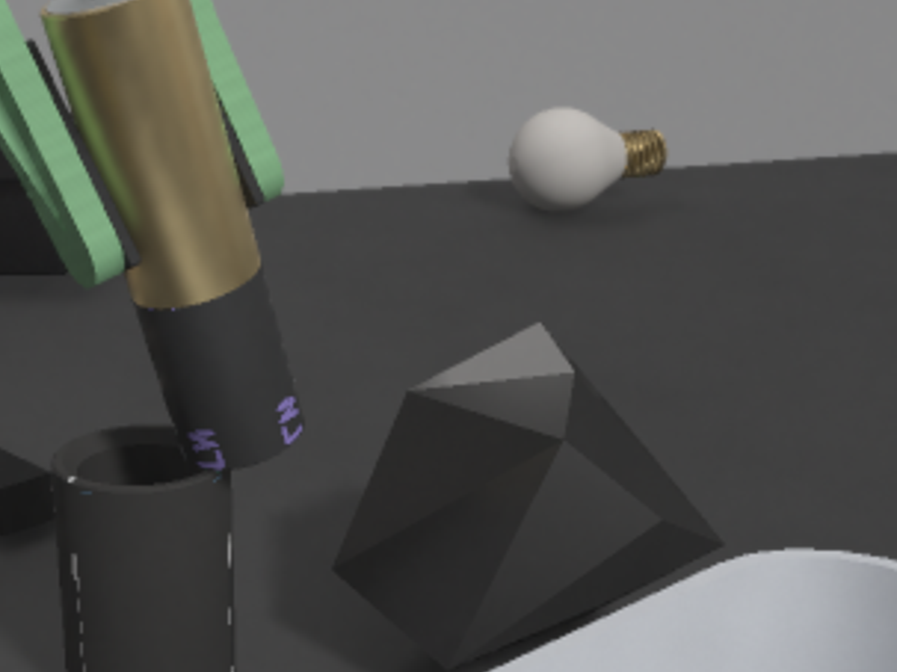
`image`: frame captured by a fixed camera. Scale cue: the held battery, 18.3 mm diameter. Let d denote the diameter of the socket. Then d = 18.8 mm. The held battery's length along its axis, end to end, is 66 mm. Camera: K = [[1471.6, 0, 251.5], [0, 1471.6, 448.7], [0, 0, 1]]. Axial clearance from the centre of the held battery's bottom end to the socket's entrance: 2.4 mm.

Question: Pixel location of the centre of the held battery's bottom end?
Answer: (243, 437)
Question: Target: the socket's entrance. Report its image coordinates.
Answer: (141, 455)
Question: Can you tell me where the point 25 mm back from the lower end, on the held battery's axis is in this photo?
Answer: (197, 282)
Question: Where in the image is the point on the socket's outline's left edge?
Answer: (75, 457)
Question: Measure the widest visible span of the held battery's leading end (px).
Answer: 127
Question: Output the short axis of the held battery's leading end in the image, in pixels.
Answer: 60
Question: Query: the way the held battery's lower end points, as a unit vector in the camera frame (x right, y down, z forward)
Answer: [0.25, 0.84, 0.48]
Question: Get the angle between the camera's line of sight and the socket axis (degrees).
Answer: 68
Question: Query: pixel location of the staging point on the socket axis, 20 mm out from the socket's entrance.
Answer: (134, 321)
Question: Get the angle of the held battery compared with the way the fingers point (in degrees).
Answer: 22
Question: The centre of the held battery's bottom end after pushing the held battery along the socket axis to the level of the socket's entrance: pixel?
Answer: (243, 452)
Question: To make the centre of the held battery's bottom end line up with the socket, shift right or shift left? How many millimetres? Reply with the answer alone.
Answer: 14.8 mm left
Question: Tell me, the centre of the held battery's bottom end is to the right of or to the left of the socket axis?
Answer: right
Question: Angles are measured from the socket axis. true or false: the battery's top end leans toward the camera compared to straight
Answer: true
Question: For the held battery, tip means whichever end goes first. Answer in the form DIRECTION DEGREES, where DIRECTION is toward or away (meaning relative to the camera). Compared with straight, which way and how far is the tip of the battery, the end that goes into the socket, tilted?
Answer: away 8
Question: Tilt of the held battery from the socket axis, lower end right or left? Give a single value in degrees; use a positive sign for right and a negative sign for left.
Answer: 14
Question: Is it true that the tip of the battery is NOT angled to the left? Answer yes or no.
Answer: yes
